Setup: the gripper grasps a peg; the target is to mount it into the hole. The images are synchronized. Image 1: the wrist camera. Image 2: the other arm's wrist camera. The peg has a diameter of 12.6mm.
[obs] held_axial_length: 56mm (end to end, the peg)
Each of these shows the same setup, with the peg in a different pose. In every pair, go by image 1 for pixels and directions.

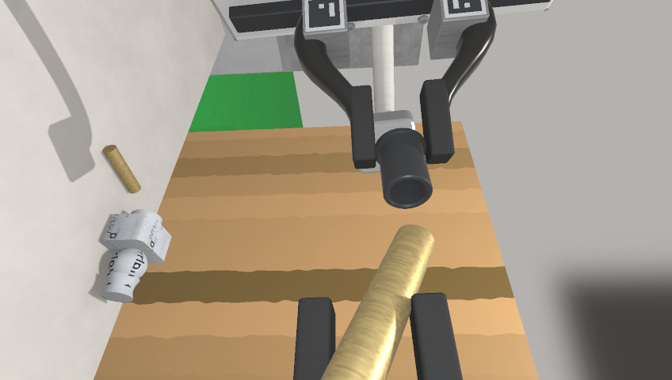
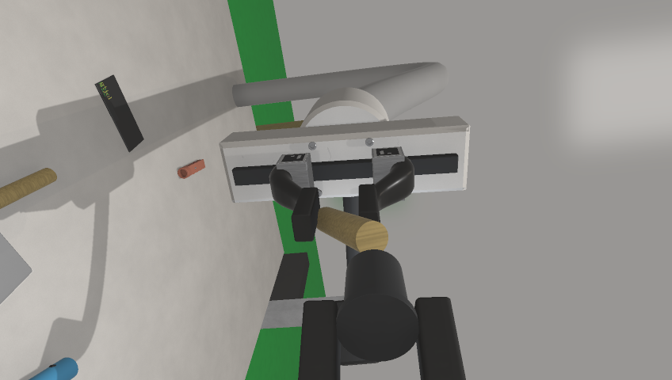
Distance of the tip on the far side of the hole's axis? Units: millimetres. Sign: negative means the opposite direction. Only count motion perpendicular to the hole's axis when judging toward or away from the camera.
+3

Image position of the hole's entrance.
(407, 193)

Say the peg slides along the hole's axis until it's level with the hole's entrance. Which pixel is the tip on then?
(407, 199)

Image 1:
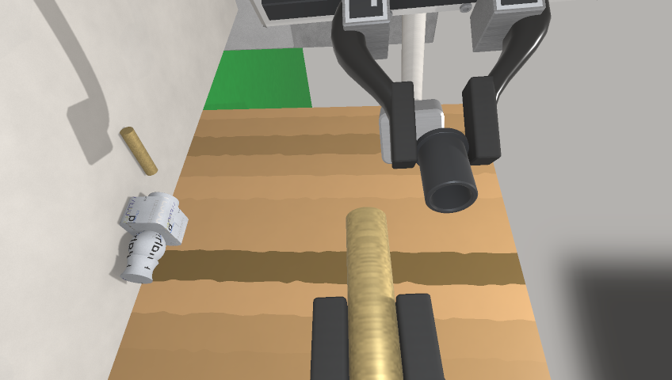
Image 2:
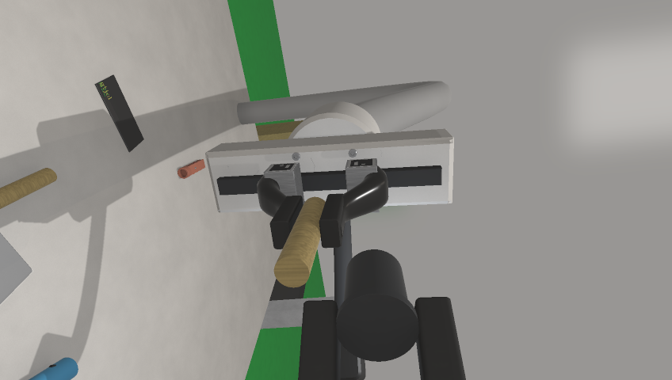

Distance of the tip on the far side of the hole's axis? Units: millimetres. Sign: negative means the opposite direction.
-9

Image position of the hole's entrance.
(451, 198)

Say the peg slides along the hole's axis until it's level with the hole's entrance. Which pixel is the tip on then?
(365, 191)

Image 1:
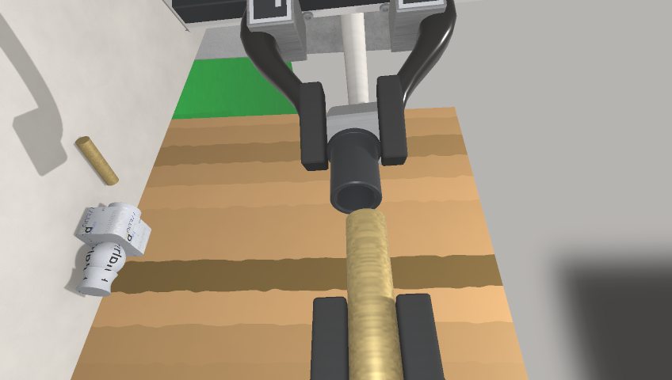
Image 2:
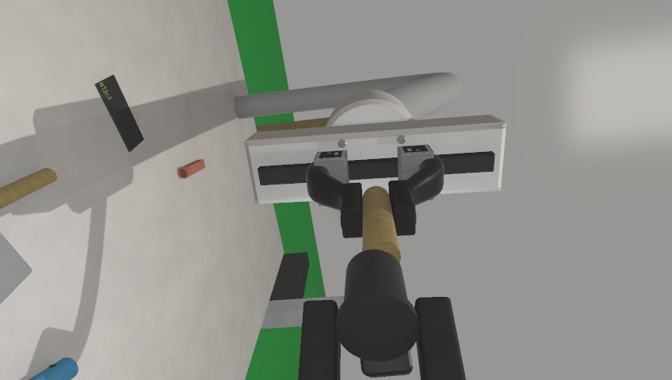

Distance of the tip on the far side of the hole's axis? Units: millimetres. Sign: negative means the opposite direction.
+1

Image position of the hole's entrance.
(356, 199)

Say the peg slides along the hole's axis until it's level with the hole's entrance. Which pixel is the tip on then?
(364, 201)
